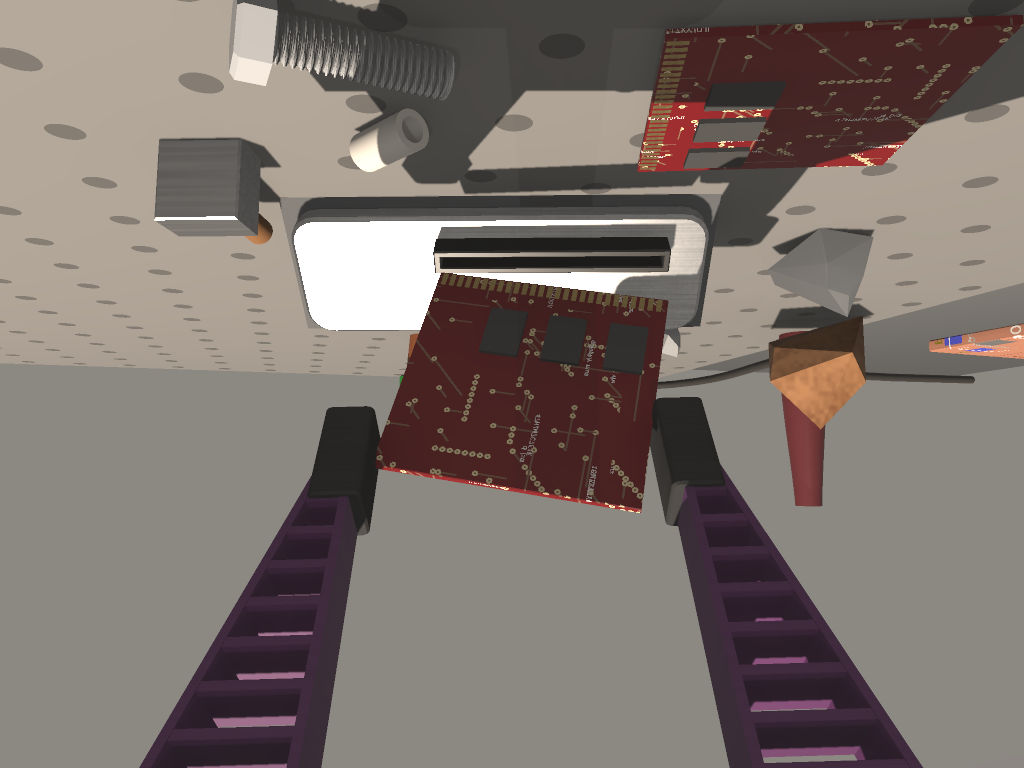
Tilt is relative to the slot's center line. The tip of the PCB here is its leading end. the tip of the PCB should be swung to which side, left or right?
left
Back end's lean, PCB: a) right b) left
b
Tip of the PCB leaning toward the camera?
Yes
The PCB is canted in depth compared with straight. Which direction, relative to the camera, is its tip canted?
Toward the camera
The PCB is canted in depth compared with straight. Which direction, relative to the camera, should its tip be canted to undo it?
Away from the camera
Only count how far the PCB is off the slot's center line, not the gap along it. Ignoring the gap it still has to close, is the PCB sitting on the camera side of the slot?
Yes
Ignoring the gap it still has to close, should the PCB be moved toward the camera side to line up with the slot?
No
